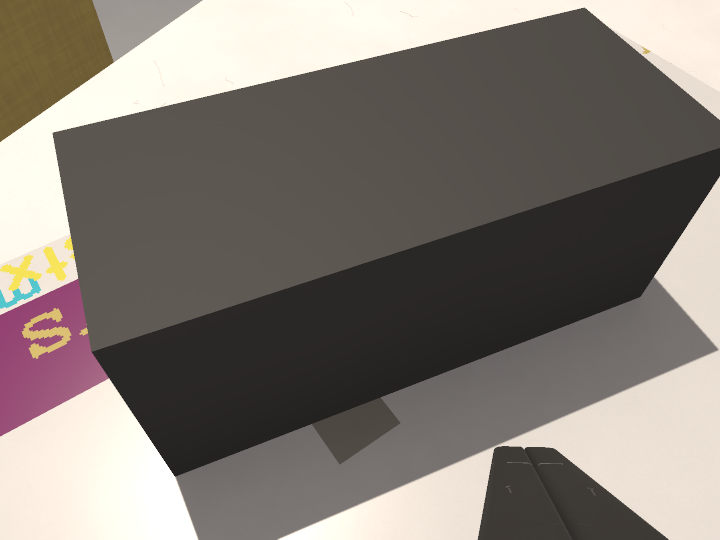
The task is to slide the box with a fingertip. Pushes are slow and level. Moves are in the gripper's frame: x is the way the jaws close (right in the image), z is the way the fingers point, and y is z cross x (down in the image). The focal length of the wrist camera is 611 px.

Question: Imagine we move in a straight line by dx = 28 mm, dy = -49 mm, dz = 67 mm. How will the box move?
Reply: It slides, and turns counterclockwise by about 25° (seen from above).
